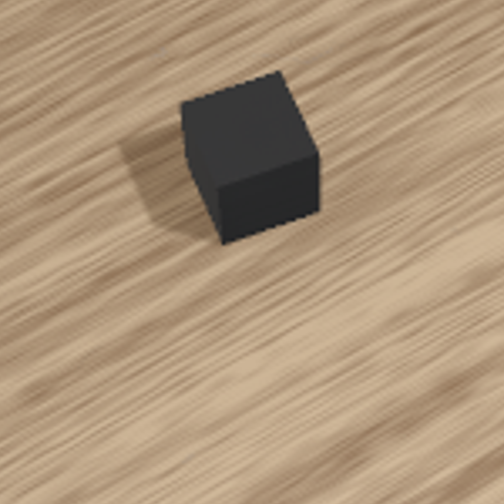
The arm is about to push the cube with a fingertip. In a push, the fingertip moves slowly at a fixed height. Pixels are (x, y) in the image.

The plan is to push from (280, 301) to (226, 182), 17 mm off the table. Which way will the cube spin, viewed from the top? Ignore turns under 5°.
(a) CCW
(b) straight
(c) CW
c
